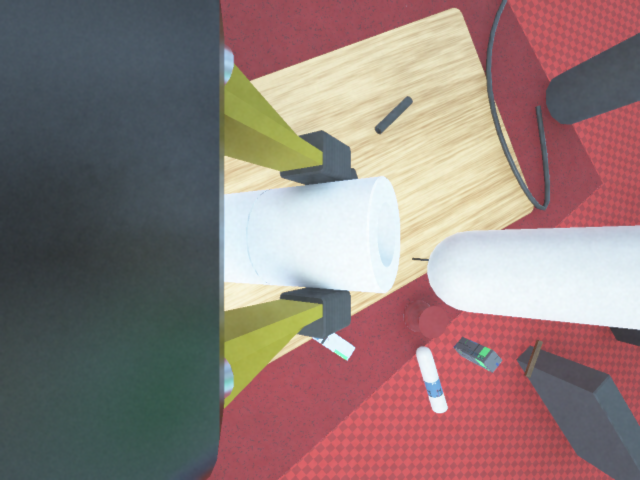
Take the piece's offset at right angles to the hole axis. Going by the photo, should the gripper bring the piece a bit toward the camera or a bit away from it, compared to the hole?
A bit away from the camera, 7.9 mm.

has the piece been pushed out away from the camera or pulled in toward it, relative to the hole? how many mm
pulled in toward the camera, 7.9 mm

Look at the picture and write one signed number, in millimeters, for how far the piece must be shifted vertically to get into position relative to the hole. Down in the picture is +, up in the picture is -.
-8.6 mm

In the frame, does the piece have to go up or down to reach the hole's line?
It has to go up in the frame.

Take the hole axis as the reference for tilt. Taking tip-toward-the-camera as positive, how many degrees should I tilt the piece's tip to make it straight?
5 degrees

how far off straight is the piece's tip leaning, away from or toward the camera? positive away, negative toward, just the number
+5°

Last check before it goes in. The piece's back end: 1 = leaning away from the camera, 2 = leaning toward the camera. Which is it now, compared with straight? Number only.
2
